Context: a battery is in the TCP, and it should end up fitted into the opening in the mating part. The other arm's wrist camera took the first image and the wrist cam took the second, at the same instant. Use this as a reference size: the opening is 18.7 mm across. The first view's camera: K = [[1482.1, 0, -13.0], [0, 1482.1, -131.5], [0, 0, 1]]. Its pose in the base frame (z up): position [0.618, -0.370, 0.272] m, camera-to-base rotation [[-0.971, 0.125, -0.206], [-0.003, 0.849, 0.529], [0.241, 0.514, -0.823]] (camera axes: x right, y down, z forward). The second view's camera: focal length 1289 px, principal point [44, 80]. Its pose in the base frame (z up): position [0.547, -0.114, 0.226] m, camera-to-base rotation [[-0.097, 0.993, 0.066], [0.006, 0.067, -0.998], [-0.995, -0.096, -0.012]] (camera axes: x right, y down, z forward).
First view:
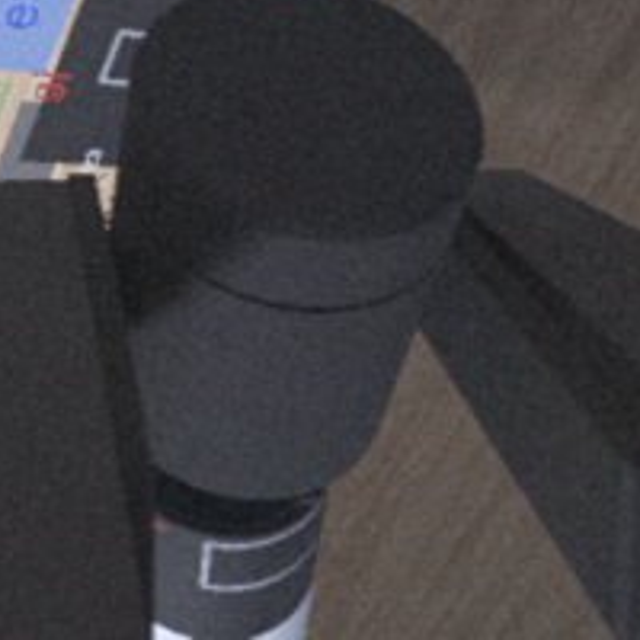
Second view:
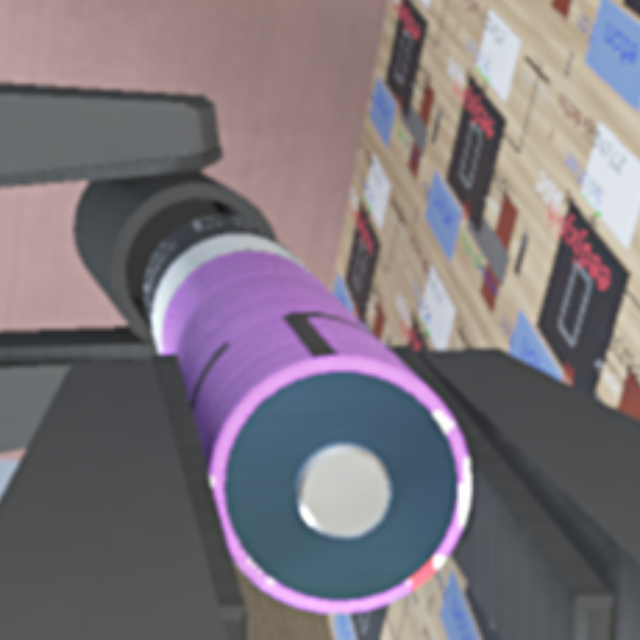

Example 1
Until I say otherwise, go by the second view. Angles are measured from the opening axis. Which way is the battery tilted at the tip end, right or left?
Right
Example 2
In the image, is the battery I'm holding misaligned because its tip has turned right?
Yes
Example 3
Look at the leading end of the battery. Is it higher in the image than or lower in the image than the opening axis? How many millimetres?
0.0 mm
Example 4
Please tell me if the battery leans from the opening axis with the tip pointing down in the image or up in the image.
down
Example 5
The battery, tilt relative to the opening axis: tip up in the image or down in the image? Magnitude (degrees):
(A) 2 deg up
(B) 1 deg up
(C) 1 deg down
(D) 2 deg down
D
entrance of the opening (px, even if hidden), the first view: [238, 358]
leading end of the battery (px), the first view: [219, 434]
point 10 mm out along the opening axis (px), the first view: [220, 428]
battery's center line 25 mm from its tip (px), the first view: [201, 615]
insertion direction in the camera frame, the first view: [0.04, -0.77, -0.63]
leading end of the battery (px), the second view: [220, 290]
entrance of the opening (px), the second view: [196, 270]
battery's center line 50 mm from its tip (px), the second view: [300, 420]
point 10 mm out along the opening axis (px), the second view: [217, 288]
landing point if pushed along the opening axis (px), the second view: [196, 270]
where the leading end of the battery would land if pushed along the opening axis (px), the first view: [238, 358]
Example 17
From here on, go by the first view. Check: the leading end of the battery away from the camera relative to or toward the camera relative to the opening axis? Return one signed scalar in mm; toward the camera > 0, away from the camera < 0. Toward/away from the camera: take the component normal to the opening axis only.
0.0
